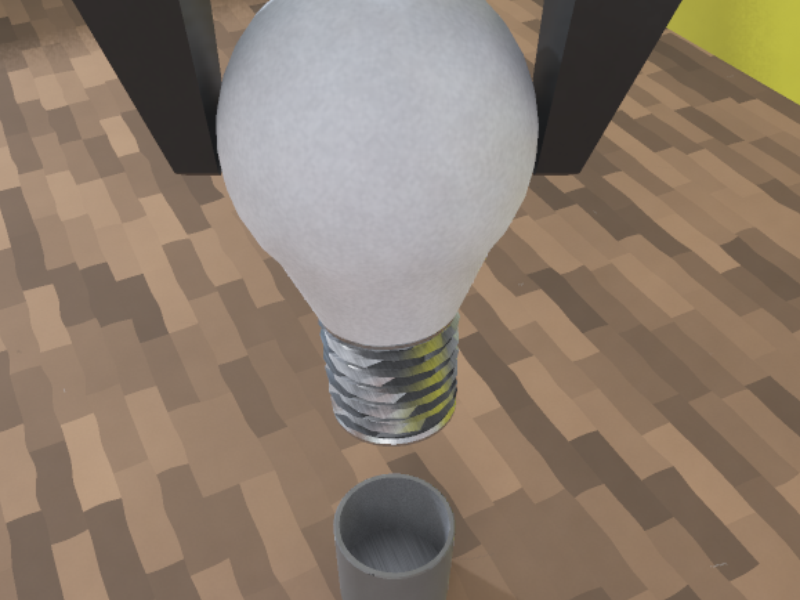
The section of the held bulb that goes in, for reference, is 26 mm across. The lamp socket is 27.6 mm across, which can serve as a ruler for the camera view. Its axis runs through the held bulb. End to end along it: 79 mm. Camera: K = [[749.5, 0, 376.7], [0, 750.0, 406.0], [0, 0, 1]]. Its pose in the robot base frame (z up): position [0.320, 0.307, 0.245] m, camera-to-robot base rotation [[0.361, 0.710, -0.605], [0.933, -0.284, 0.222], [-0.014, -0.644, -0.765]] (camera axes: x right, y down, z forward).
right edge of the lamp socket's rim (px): x=449, y=523
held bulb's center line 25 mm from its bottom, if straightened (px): x=394, y=313
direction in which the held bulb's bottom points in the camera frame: [0.06, 0.72, 0.69]
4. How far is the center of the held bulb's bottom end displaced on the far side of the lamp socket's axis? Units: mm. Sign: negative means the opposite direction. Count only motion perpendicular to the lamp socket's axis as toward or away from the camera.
0.1
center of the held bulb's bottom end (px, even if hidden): x=394, y=404
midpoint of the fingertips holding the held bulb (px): x=377, y=156
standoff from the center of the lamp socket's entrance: 45.8 mm
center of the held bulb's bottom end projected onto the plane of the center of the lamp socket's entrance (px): x=393, y=522
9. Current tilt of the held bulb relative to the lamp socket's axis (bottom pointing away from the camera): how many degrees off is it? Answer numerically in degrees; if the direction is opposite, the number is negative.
-6
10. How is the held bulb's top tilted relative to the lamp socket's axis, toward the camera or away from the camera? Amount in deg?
6° away
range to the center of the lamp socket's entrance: 19.0 cm
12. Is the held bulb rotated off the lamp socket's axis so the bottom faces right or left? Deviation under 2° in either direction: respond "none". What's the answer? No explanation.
right
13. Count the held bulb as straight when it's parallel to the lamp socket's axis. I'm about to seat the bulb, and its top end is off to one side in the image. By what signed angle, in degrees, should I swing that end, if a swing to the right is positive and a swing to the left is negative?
3°
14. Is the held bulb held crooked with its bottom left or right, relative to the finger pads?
right
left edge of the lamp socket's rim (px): x=339, y=522
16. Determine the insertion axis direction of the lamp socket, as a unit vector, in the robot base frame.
[0.00, 0.00, -1.00]
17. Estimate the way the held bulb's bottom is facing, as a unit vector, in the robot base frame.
[0.12, 0.01, -0.99]
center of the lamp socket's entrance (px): x=394, y=522
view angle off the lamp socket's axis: 31°
